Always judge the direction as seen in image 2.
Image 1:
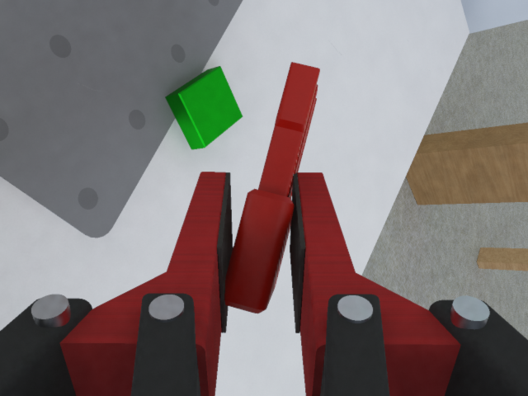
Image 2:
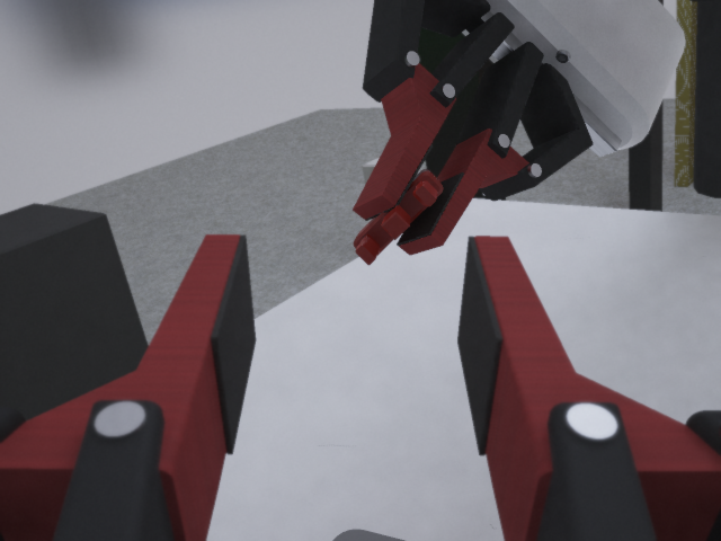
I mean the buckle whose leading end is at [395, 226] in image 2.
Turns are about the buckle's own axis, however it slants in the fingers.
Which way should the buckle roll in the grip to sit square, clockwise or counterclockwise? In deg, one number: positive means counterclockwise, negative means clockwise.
5.0
